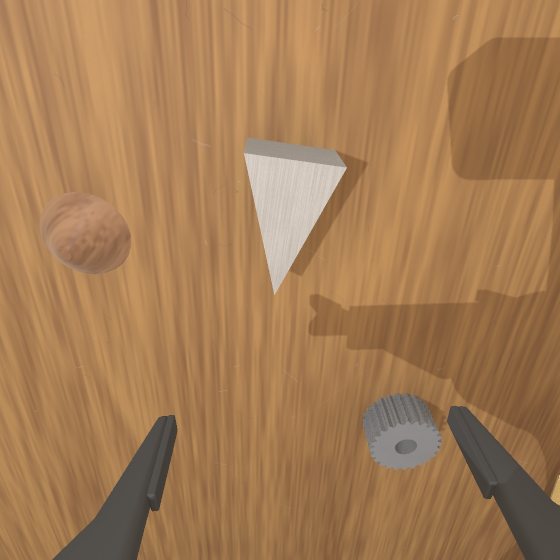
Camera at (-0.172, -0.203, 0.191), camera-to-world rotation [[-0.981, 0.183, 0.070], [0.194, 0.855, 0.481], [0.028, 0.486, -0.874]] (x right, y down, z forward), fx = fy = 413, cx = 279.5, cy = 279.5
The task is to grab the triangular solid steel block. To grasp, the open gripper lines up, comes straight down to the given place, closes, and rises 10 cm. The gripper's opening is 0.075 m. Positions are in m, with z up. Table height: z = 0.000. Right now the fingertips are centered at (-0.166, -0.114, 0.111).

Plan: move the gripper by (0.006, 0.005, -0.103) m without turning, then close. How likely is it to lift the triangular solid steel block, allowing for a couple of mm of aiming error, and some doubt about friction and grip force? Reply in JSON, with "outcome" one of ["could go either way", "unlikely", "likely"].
{"outcome": "could go either way"}
